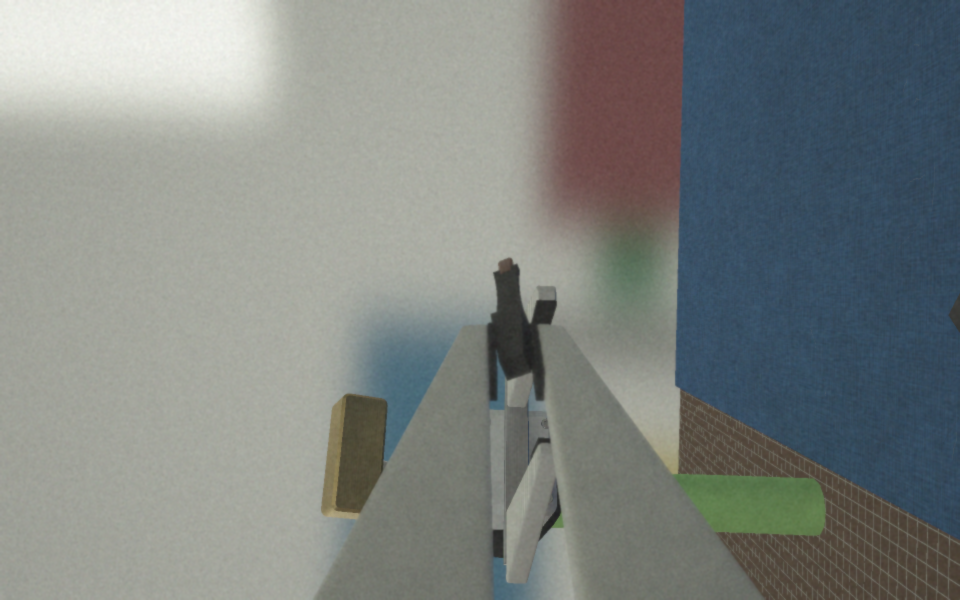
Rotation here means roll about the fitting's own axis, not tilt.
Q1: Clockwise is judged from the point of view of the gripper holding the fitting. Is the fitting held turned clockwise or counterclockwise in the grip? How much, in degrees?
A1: 21.8° counterclockwise
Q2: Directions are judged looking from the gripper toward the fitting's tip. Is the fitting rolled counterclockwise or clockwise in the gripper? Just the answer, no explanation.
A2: Counterclockwise
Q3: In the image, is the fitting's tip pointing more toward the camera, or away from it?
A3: Away
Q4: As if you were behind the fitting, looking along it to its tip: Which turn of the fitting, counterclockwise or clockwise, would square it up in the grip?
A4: Clockwise
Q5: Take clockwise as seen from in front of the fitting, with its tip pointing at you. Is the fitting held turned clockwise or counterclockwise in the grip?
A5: Clockwise
